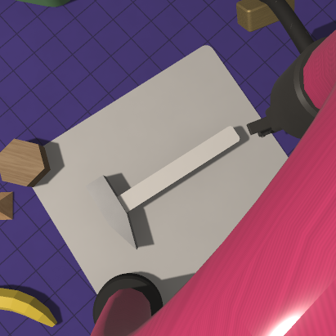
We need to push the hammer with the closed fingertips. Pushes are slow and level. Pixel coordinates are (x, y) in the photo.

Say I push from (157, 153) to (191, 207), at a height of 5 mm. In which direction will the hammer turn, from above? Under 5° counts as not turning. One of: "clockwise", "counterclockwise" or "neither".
clockwise
